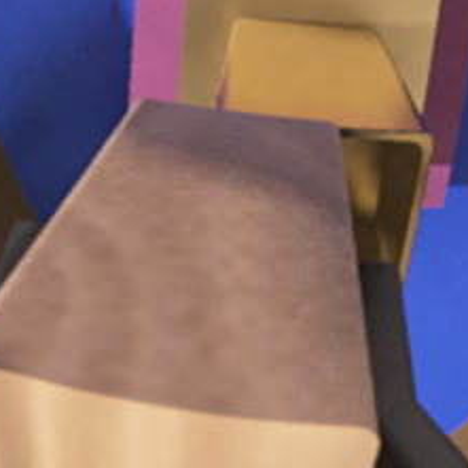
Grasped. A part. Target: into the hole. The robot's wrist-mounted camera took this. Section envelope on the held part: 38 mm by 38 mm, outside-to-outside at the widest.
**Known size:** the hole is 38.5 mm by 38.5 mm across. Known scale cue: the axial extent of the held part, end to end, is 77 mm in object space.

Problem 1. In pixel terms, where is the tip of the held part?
(227, 201)
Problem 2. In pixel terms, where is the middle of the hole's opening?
(311, 221)
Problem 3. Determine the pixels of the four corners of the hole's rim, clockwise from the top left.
(220, 125), (425, 141), (392, 300), (205, 287)
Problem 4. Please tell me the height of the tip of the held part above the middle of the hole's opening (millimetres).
1.6
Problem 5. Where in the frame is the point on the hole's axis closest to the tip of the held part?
(311, 226)
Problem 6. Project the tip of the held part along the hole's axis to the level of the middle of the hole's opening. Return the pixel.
(227, 197)
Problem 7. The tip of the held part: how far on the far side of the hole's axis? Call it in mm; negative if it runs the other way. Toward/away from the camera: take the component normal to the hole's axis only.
-5.4
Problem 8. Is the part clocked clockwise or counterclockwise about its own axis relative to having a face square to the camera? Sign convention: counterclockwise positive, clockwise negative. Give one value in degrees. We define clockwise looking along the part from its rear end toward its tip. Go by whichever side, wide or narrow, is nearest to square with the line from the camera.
6.0
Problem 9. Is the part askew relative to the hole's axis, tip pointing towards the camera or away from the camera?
away
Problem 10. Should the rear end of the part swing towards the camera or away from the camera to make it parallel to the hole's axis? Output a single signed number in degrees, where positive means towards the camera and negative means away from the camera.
-2.4
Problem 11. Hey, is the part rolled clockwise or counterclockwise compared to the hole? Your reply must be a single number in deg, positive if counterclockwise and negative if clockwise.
0.0
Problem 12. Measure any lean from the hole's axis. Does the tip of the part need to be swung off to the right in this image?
No.
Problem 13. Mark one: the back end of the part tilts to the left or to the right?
left
